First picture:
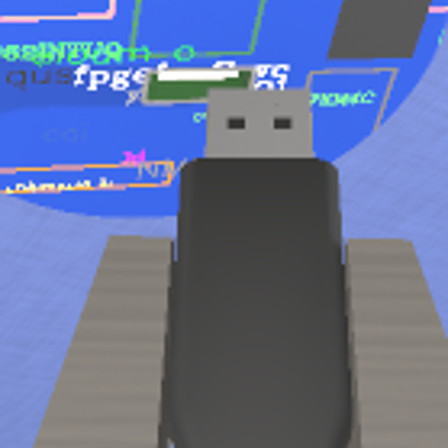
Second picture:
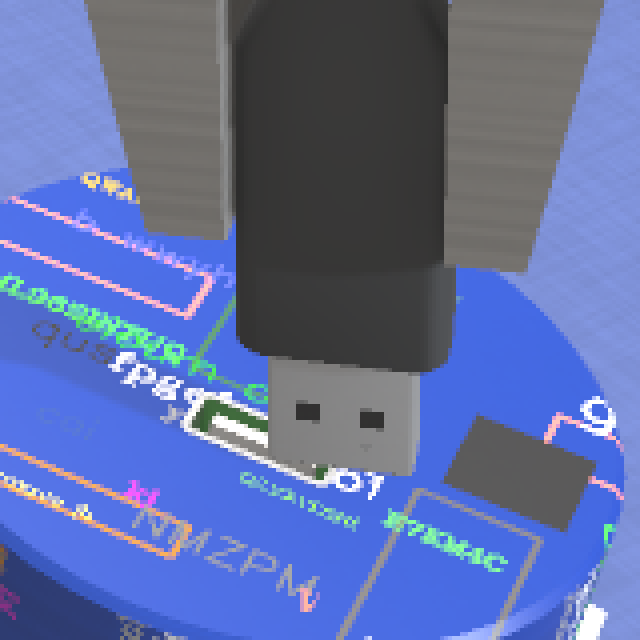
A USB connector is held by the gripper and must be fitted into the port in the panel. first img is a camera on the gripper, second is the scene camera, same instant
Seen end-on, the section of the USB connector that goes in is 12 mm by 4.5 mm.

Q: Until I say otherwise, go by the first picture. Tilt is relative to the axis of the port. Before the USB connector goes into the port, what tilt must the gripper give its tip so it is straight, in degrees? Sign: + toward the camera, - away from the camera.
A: +4°

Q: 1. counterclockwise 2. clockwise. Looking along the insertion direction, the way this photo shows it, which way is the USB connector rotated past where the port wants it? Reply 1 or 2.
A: 1

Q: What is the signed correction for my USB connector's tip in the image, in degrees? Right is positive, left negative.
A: -12°

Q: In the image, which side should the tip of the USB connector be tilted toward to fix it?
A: Left

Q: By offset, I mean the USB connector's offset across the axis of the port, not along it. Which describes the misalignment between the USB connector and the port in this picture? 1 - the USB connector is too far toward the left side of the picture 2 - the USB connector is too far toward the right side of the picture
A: 2

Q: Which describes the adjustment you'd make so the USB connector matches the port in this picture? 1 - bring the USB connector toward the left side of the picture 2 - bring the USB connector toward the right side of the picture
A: 1

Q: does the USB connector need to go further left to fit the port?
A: yes

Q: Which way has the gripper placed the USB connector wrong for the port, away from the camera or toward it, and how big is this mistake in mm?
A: Away from the camera, 2.6 mm.
